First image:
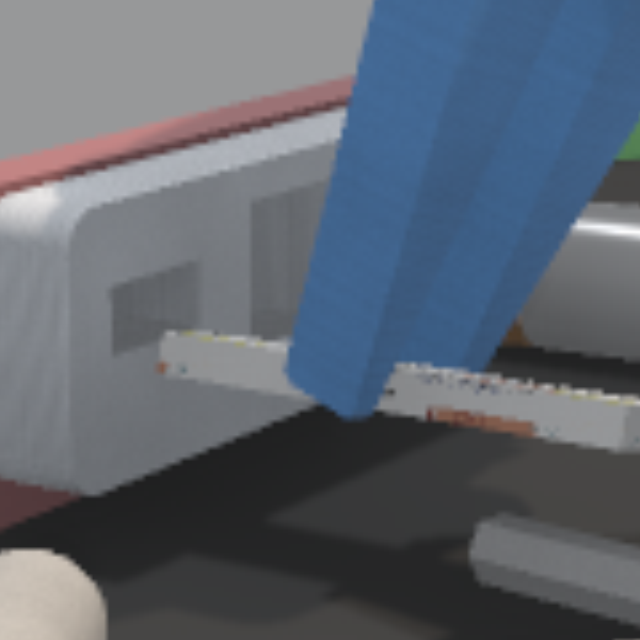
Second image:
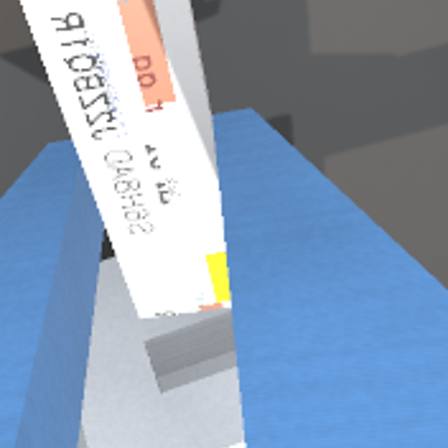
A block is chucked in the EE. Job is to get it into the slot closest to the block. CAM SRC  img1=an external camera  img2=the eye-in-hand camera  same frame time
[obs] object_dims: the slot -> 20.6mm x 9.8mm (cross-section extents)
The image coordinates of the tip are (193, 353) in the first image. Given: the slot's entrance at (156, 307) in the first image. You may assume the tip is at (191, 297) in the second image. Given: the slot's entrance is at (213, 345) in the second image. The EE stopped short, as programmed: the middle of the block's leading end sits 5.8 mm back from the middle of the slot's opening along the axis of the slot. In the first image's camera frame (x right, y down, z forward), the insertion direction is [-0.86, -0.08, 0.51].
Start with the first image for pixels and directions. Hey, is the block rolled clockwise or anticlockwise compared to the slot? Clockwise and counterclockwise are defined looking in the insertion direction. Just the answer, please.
clockwise
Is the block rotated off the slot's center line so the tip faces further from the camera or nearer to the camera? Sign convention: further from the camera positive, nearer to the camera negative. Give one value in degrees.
0.0
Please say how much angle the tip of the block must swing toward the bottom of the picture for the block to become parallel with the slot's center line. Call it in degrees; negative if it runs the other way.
0.0
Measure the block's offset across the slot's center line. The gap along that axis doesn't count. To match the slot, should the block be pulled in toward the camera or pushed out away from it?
Pulled in
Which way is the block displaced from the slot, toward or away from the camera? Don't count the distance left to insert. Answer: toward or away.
away
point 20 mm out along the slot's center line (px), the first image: (275, 325)
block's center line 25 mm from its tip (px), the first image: (345, 378)
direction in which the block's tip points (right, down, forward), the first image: [-0.86, -0.08, 0.51]
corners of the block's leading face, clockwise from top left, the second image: (139, 289), (241, 274), (245, 305), (140, 319)
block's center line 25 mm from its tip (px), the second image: (163, 195)
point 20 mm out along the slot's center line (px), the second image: (194, 272)
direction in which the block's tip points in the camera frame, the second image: [0.22, 0.64, 0.74]
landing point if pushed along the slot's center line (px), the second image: (196, 316)
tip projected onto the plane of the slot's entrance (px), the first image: (160, 348)
